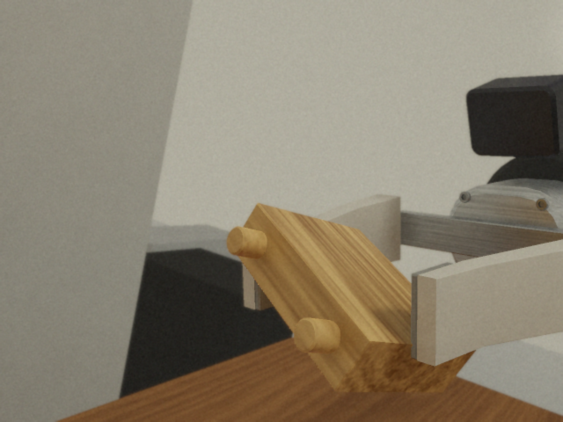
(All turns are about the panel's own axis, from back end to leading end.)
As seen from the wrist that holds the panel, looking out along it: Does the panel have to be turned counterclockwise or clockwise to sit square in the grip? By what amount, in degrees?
Clockwise, 29 deg
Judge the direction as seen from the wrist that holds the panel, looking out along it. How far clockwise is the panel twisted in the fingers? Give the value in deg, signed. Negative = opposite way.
-29
